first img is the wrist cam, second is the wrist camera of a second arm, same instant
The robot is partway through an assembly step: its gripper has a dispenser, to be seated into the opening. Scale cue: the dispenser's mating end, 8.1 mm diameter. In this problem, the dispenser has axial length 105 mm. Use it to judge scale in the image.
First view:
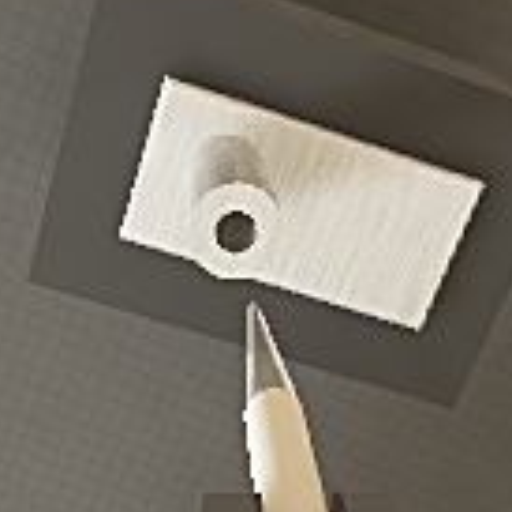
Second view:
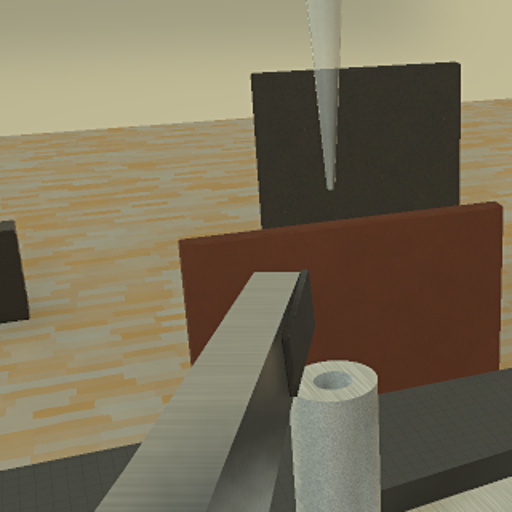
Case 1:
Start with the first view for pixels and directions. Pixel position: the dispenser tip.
(253, 307)
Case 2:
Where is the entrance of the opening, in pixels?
(235, 232)
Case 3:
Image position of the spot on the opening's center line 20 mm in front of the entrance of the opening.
(240, 257)
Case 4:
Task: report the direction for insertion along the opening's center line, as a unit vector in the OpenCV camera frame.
[0.00, -0.48, 0.88]
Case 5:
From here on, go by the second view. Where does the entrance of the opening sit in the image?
(333, 380)
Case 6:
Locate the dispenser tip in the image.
(330, 188)
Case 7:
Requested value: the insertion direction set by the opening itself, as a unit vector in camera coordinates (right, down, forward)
[-0.02, 0.93, 0.36]
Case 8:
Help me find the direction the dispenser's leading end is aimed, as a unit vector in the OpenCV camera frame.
[-0.03, 0.93, 0.37]
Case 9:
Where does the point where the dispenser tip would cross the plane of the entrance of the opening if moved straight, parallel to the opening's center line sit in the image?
(339, 380)
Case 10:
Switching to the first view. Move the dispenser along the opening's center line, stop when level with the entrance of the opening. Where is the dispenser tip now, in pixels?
(240, 236)
